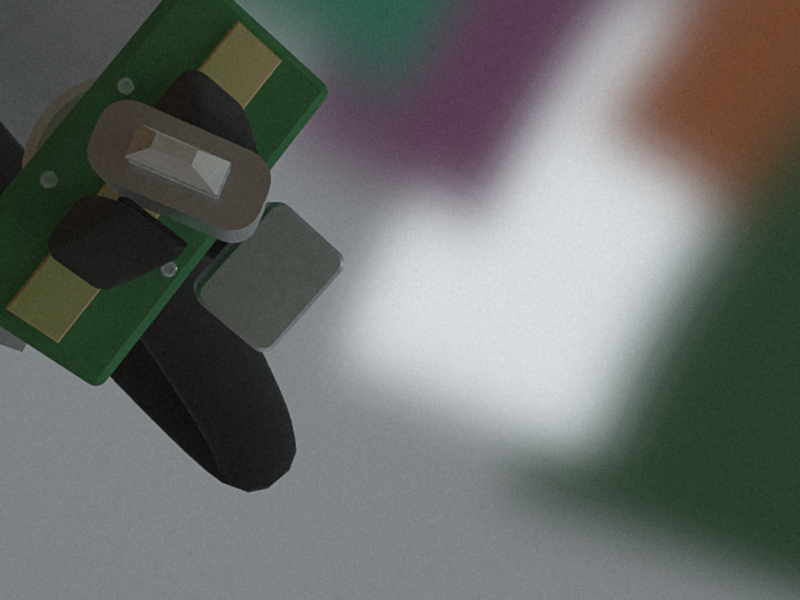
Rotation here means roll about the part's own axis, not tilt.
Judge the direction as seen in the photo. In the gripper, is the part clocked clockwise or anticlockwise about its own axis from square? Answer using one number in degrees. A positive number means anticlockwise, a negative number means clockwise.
14.5
